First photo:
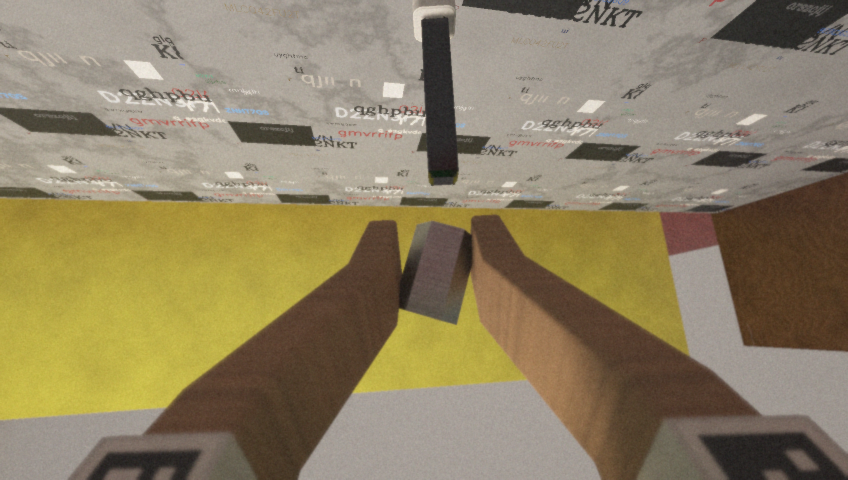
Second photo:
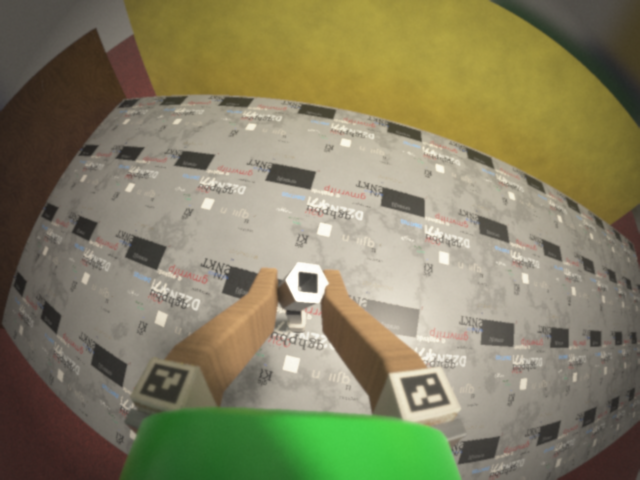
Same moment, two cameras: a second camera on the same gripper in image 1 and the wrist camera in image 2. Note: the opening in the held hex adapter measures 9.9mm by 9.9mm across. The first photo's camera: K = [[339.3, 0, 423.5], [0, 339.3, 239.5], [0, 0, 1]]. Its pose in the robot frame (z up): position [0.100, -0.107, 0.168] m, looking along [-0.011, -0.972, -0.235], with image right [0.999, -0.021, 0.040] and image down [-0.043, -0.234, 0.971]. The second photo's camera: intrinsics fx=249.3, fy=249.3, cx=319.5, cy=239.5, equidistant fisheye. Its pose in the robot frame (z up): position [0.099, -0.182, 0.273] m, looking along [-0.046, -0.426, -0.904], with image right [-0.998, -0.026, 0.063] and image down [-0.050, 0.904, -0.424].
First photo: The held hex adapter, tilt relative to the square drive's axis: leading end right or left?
Right
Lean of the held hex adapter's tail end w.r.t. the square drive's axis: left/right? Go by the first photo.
Left
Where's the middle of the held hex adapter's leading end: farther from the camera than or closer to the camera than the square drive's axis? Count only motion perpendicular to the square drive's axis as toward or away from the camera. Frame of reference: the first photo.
Farther
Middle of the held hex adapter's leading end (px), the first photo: [447, 231]
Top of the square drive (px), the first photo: [443, 181]
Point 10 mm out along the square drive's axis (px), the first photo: [445, 211]
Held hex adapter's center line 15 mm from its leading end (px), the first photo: [434, 277]
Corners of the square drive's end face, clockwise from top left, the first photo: [430, 176], [456, 175], [455, 185], [431, 186]
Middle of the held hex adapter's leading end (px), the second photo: [291, 294]
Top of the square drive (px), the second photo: [293, 306]
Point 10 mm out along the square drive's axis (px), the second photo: [292, 303]
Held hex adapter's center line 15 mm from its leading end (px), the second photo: [300, 288]
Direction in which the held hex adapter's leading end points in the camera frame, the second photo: [-0.37, 0.40, 0.84]
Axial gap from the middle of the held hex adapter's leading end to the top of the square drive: 15.5 mm
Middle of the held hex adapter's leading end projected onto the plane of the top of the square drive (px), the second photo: [293, 300]
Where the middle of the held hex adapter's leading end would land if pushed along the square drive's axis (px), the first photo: [444, 186]
